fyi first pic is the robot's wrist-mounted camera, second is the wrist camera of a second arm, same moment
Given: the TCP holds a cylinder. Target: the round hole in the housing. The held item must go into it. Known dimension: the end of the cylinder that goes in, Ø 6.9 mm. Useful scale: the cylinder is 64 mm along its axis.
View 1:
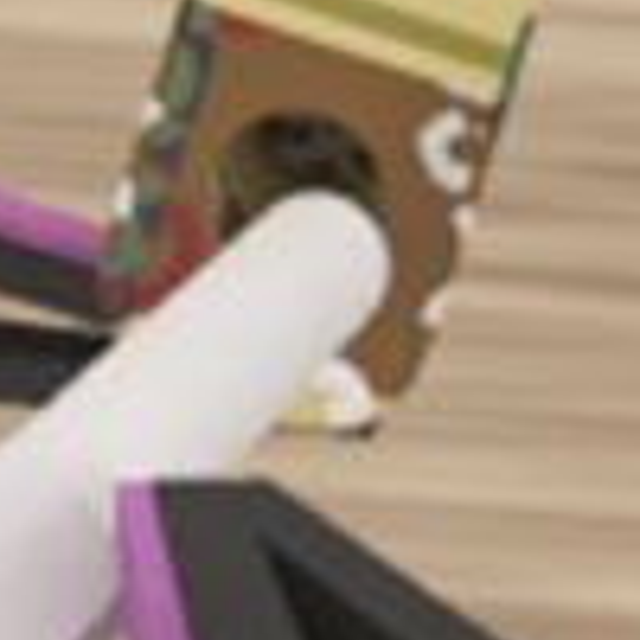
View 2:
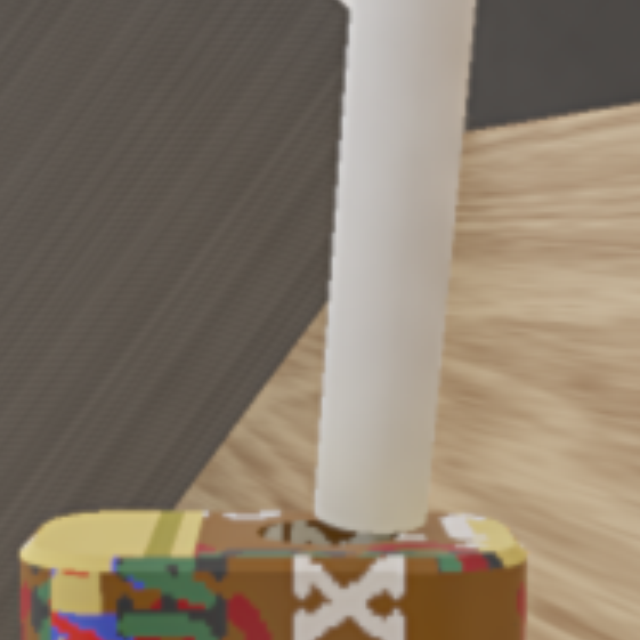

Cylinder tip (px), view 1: (319, 263)
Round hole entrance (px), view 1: (296, 197)
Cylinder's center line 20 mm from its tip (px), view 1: (202, 378)
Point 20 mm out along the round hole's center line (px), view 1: (256, 303)
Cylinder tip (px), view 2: (370, 514)
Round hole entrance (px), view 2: (329, 532)
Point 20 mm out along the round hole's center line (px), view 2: (331, 196)
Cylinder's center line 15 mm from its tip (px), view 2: (390, 273)
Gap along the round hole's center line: 0.7 mm
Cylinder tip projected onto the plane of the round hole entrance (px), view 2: (370, 526)
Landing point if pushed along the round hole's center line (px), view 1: (320, 259)

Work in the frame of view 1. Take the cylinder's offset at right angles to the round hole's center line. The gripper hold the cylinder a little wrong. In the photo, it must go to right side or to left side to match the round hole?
Left side

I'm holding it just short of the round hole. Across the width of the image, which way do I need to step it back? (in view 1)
To the left.

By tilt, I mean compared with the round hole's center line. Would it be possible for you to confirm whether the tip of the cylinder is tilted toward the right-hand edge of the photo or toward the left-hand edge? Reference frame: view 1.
It is tilted toward the right-hand edge.

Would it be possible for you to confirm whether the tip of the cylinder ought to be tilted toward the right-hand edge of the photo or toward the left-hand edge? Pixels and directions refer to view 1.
It ought to be tilted toward the left-hand edge.

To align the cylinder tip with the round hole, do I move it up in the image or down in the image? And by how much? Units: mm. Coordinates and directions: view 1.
3.1 mm up

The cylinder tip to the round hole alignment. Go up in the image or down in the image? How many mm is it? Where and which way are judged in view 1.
3.1 mm up
